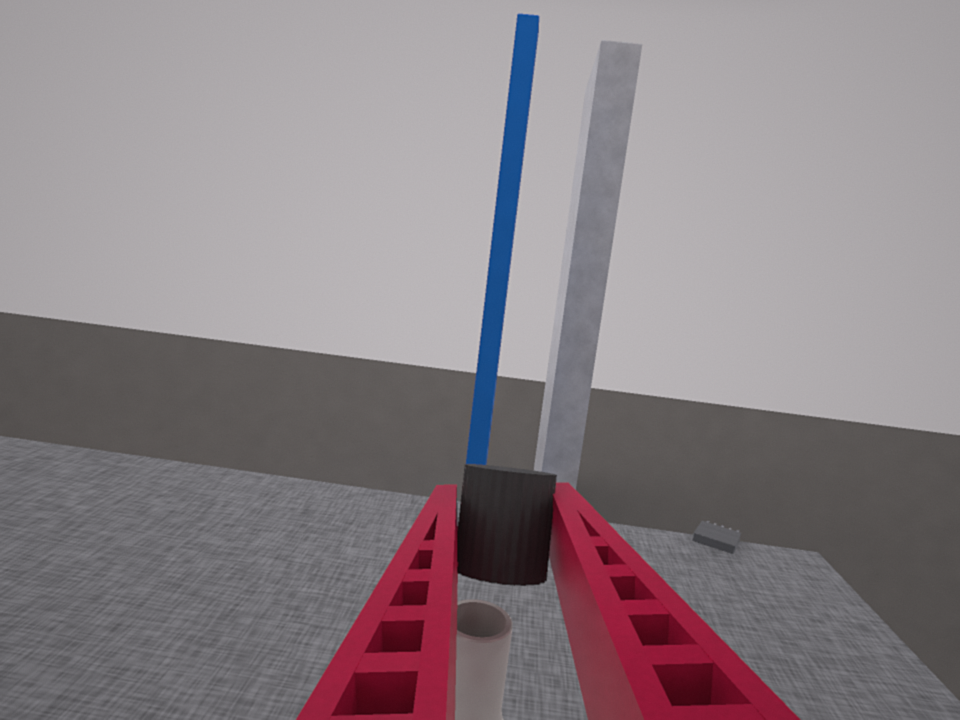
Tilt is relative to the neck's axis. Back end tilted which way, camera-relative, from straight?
Away from the camera.
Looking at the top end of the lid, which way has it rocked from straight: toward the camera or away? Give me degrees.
Away from the camera, 18°
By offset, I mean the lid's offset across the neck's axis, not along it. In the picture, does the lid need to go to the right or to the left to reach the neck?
It needs to go to the left.
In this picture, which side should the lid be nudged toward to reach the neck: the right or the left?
It should be nudged toward the left.
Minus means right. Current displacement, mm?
-3 mm
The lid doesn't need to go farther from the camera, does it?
Yes, it does.
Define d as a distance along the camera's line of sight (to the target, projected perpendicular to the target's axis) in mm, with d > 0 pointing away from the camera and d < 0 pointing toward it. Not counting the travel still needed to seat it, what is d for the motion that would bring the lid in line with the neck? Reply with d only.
1
